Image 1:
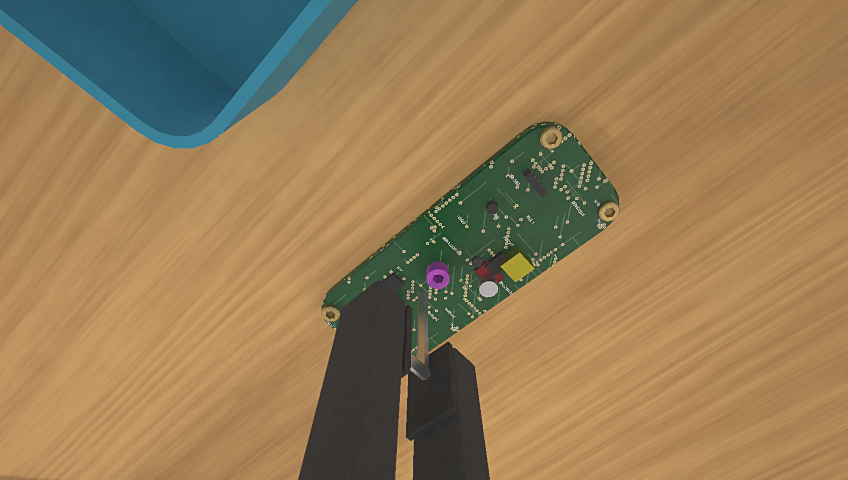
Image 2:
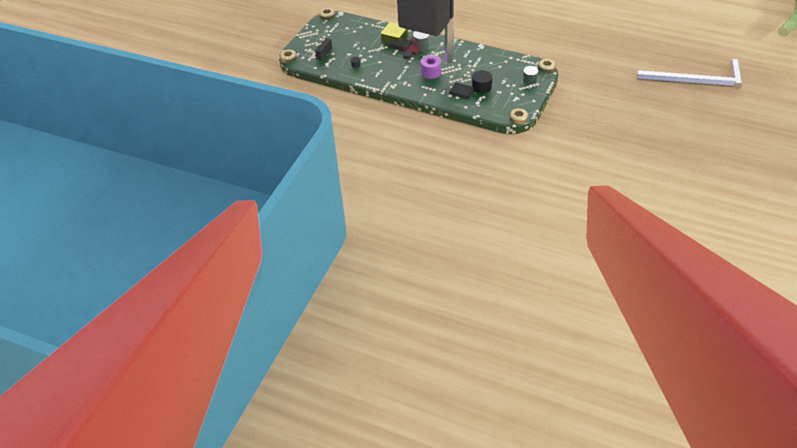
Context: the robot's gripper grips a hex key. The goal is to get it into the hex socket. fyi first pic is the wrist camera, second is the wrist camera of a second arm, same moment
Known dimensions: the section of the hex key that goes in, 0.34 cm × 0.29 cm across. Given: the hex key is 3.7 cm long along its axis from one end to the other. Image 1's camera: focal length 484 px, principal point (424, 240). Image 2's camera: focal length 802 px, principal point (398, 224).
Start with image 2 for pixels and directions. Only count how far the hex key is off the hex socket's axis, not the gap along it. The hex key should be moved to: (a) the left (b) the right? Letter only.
a
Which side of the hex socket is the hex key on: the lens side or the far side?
the lens side
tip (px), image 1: (422, 294)
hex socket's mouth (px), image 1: (438, 279)
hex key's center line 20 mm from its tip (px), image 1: (422, 334)
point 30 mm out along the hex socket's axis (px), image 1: (440, 339)
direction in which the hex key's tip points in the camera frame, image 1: [0.00, -0.46, 0.89]
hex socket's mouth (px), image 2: (431, 61)
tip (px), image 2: (449, 60)
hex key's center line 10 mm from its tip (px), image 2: (449, 37)
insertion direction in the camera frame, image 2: [0.04, 0.67, 0.74]
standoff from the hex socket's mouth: 1.8 mm
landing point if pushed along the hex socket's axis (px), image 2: (448, 65)
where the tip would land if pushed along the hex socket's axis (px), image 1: (422, 291)
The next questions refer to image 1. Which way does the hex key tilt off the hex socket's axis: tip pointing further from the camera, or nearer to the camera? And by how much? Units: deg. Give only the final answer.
0°
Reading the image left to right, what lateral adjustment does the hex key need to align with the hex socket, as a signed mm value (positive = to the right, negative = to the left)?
+5.1 mm
